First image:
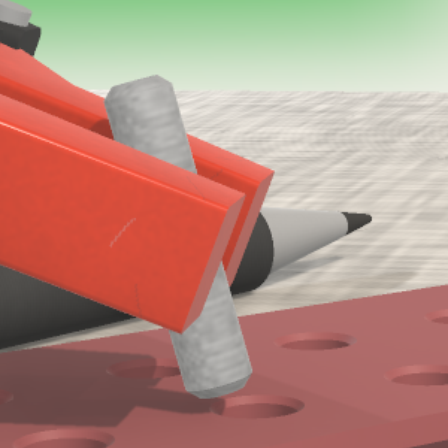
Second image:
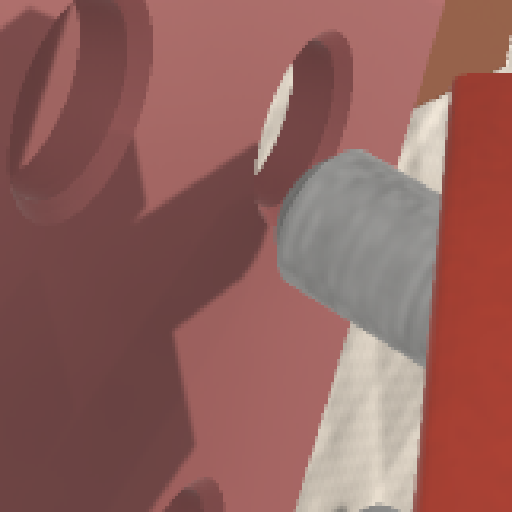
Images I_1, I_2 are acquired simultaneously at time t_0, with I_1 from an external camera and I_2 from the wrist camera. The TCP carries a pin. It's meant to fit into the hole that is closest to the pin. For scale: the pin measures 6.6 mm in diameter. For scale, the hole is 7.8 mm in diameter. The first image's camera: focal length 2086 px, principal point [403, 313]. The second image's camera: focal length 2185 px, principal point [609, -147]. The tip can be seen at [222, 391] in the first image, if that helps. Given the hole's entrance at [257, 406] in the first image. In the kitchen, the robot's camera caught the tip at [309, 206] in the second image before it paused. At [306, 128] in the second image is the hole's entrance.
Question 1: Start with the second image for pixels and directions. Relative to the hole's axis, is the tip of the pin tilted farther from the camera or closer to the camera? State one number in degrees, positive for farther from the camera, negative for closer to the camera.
10

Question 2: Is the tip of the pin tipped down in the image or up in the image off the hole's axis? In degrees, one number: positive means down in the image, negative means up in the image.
-11

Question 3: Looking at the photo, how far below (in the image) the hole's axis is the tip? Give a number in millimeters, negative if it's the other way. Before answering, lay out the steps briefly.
Tip at [309, 206], hole at [306, 128]
Gap along the axis ≈ 1.7 mm
Pushed straight in, it lands at [275, 195]
Its miss has a component of 73.3 px down in the image
Scale that way ≈ 22.62 px/mm
Offset = 73.3 / 22.62 = 3.2 mm
=> 3.2
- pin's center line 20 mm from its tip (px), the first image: [165, 190]
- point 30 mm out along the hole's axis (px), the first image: [248, 95]
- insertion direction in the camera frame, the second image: [-0.93, -0.24, 0.29]
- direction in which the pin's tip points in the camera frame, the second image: [-0.80, -0.37, 0.47]
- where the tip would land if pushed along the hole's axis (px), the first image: [222, 409]

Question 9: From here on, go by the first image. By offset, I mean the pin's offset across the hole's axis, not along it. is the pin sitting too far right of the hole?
no
